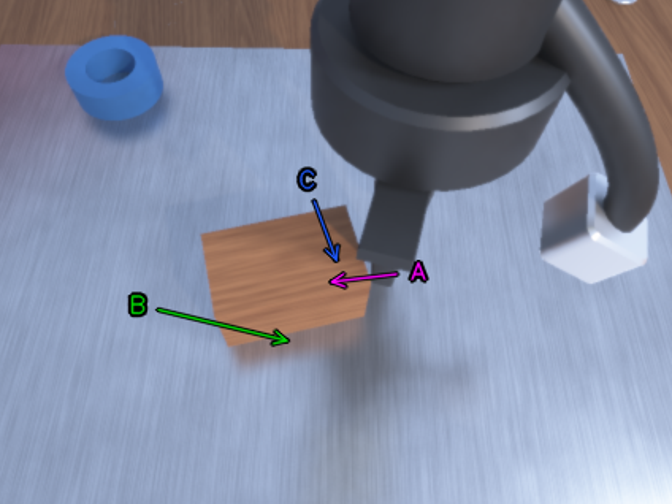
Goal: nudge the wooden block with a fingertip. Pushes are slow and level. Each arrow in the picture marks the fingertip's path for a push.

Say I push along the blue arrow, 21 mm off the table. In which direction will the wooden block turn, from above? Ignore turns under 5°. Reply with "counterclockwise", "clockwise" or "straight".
clockwise
